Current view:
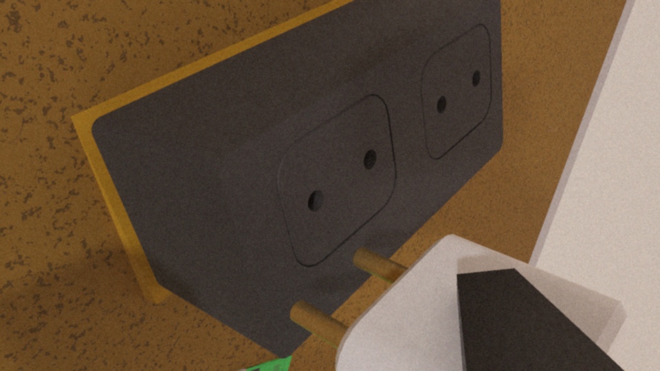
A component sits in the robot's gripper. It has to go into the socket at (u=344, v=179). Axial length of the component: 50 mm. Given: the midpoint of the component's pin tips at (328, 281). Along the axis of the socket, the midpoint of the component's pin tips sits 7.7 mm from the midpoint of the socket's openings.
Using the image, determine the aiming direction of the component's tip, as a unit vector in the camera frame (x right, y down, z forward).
[-0.75, -0.30, 0.59]
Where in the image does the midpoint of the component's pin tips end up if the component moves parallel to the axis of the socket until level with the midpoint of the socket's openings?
(301, 269)
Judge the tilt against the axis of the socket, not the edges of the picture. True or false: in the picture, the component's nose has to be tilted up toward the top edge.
False
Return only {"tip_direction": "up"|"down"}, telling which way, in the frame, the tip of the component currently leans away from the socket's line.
{"tip_direction": "up"}
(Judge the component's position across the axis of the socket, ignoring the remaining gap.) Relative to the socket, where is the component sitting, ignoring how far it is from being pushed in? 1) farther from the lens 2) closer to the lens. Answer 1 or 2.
2
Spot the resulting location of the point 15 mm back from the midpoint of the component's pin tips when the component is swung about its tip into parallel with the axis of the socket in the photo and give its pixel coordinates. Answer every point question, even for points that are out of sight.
(388, 307)
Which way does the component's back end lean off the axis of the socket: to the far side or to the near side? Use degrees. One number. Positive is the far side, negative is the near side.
3
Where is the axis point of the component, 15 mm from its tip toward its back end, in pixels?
(388, 313)
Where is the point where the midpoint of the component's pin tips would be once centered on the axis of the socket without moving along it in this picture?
(372, 186)
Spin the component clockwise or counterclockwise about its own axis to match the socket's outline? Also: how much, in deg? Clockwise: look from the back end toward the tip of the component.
1° counterclockwise
